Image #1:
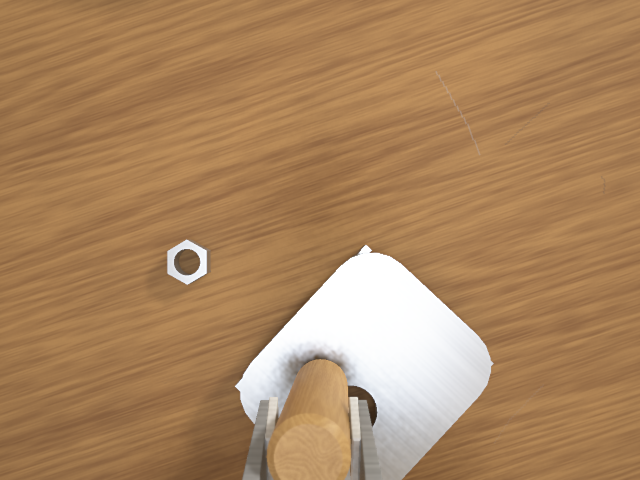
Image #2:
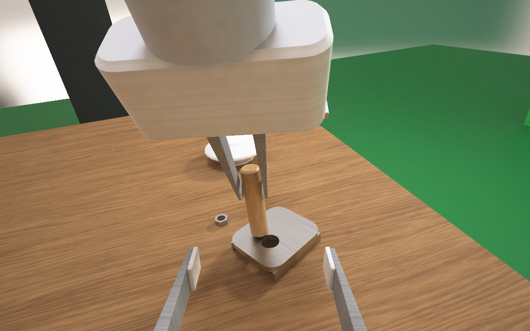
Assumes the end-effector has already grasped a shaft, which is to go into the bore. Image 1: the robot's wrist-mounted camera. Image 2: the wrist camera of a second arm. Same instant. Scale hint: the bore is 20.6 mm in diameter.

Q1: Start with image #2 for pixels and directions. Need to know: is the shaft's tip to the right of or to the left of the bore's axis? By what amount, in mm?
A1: left, 10.1 mm

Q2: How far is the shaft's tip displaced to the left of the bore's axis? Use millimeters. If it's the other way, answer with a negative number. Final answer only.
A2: +10.1

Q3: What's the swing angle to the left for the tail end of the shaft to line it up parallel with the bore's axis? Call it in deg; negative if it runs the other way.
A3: -1.5

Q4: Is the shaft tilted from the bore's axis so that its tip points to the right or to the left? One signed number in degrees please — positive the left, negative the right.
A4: -1.5

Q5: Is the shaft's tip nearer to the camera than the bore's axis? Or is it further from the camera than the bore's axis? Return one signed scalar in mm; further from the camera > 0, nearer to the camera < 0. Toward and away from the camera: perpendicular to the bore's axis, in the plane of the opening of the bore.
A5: +12.6

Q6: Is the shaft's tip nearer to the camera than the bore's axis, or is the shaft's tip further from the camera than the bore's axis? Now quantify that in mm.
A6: further, 12.6 mm

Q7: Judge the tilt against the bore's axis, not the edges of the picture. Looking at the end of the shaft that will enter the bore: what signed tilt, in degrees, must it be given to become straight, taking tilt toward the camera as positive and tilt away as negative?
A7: -2.9°

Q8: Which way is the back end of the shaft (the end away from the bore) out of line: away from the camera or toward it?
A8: Away from the camera
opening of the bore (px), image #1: [350, 411]
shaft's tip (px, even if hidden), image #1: [321, 384]
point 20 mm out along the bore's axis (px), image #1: [353, 429]
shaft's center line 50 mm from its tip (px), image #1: [314, 420]
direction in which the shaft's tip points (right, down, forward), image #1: [0.04, 0.05, 1.00]
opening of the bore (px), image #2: [270, 241]
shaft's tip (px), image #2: [259, 232]
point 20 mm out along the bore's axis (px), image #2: [268, 227]
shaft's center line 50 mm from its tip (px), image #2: [253, 195]
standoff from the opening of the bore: 3.4 mm
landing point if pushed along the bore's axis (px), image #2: [260, 234]
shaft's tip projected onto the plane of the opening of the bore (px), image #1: [321, 382]

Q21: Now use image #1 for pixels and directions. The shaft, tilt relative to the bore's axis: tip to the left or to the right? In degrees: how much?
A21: right, 1.7°

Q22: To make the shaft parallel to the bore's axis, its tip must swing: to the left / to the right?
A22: left

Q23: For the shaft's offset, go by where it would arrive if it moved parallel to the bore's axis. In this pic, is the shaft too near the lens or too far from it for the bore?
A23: Too near

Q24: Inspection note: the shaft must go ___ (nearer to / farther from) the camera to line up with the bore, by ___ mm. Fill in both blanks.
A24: Farther from, 12.2 mm
